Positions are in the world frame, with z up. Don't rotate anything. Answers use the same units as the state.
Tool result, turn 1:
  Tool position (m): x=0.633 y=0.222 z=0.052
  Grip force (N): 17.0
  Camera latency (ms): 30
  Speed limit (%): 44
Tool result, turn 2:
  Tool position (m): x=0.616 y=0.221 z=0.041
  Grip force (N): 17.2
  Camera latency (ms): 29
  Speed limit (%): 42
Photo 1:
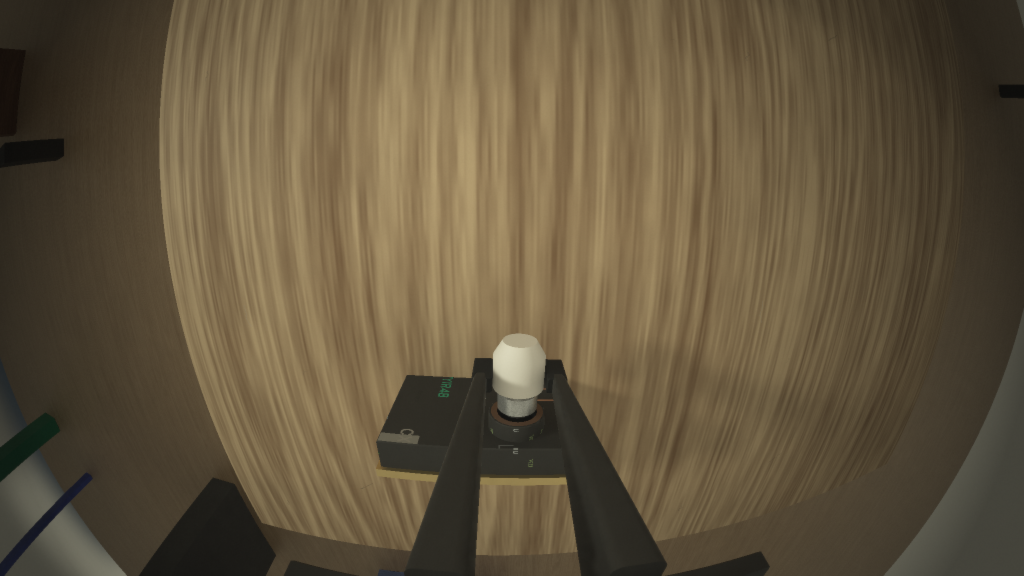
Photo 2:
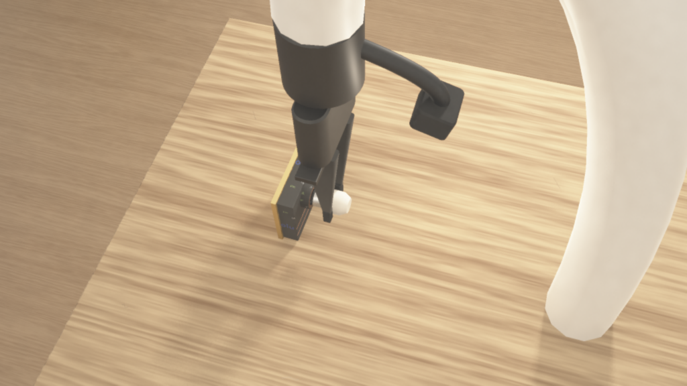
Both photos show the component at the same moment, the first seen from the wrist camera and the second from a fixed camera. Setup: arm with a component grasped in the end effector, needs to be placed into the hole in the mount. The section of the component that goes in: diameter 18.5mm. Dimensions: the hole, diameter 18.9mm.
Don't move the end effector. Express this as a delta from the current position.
x=0.000 y=0.000 z=0.000

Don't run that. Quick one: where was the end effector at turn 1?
x=0.633 y=0.222 z=0.052
